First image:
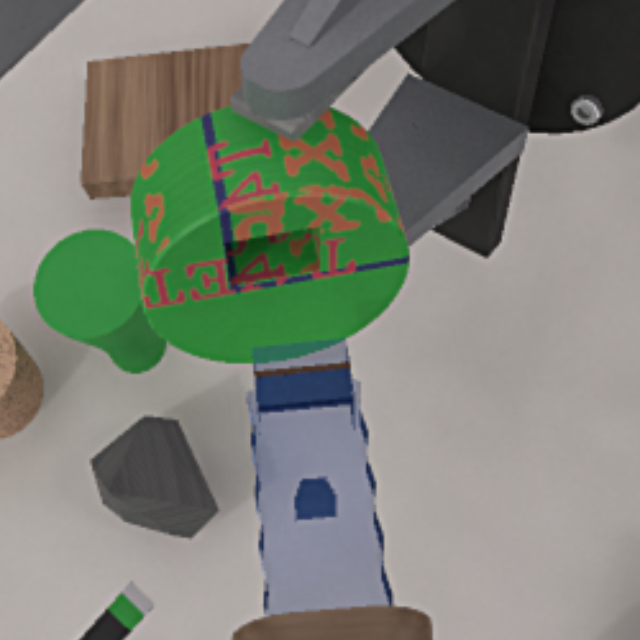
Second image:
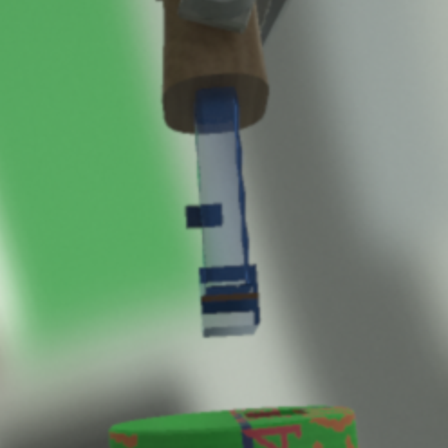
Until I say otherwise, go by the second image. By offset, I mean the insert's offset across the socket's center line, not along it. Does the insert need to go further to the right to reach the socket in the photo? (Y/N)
Y
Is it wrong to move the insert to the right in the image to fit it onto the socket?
No
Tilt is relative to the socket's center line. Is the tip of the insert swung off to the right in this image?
No.
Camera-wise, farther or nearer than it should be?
Nearer
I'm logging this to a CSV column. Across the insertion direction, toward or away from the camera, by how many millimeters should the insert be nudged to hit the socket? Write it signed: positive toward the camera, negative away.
-1.3
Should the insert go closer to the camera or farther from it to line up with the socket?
Farther
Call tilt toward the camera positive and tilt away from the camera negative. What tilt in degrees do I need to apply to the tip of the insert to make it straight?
-5°
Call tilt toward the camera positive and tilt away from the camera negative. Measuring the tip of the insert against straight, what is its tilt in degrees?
+5°
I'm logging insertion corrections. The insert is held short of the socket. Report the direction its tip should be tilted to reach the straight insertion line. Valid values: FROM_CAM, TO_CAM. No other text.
FROM_CAM
